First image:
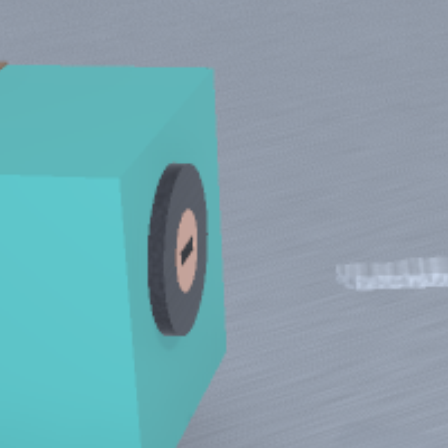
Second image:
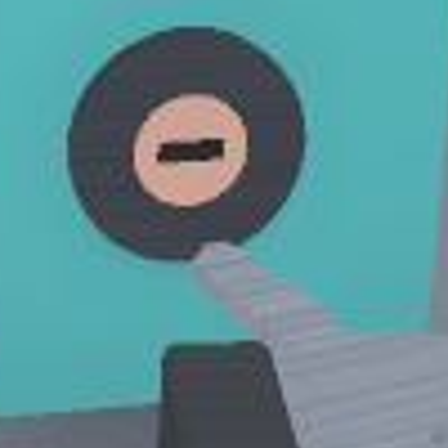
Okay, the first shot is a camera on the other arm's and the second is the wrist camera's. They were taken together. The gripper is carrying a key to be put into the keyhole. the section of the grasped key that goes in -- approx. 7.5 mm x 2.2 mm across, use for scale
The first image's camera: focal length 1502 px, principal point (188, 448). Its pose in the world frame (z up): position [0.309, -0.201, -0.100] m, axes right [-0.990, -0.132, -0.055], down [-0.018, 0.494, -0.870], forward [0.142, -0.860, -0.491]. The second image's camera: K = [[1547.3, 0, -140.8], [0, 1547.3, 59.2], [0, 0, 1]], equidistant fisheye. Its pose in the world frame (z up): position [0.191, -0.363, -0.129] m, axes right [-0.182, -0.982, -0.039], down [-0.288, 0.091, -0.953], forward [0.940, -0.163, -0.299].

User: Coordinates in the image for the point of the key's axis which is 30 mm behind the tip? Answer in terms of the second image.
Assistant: (369, 384)

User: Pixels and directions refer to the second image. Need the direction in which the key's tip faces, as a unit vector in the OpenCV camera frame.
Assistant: [-0.24, -0.26, 0.94]

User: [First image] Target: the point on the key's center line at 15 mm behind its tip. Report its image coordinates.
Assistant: (432, 270)

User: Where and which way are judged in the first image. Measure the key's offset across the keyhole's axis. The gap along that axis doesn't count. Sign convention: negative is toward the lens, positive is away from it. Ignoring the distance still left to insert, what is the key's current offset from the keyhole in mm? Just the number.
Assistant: -4

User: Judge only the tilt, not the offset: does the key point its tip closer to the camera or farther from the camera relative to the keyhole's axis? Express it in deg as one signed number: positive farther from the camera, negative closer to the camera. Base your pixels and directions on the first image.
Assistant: -9

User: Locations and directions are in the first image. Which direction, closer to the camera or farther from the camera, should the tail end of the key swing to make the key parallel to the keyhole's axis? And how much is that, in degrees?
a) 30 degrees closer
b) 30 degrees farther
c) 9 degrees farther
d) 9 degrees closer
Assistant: d

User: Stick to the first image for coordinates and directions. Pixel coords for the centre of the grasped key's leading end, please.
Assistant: (336, 274)

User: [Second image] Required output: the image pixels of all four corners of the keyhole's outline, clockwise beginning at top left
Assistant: (158, 142), (224, 138), (223, 159), (157, 163)

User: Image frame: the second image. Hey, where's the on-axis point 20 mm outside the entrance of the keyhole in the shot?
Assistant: (241, 219)

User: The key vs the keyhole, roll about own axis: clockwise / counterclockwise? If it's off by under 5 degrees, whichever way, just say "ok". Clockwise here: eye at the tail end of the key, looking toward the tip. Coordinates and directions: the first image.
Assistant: ok

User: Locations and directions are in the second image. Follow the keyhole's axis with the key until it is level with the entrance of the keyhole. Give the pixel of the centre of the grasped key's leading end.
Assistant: (153, 162)

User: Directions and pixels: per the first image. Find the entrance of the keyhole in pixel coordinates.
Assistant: (186, 250)

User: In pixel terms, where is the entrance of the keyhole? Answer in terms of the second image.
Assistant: (191, 150)

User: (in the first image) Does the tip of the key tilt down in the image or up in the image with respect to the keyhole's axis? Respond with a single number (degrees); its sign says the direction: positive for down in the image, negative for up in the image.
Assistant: 5

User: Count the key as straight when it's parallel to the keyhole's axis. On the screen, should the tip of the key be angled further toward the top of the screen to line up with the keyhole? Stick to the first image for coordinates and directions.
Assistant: Yes

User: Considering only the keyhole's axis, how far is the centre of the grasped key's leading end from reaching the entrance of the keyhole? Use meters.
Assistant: 0.025 m

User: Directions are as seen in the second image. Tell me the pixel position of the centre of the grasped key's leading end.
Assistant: (214, 253)

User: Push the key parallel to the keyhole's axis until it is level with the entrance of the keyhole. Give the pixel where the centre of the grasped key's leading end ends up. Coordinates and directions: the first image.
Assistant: (180, 267)

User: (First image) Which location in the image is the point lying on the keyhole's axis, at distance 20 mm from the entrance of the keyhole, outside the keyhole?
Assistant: (307, 256)

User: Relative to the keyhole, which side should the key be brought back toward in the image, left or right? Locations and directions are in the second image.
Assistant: Right

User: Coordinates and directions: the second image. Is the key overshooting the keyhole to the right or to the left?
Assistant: left
